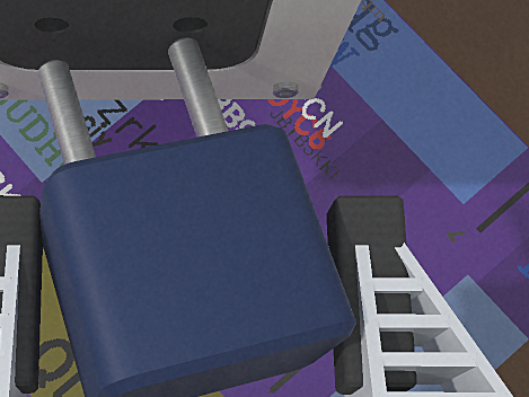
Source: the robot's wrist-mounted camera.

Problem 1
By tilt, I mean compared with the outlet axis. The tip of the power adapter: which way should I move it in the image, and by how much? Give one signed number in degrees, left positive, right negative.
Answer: -16°
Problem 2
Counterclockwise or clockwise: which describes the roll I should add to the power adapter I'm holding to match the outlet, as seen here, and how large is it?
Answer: Counterclockwise, 11°.
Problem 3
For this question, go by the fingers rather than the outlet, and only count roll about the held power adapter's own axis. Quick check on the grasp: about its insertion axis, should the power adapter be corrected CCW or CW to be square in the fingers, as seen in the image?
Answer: CCW
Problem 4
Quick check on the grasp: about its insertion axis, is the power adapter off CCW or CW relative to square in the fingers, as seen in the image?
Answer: CW
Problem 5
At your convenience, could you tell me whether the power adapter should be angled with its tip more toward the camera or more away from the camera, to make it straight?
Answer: Toward
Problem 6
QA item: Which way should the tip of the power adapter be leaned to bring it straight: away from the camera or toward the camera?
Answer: The tip should be leaned 7° toward the camera.
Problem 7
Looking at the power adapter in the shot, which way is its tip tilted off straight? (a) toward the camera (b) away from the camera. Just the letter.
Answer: b
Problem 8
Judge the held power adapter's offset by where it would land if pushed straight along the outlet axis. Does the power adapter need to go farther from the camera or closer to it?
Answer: Closer to the camera, by 2.8 mm.
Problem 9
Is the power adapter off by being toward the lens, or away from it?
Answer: Away from the lens, 2.8 mm.
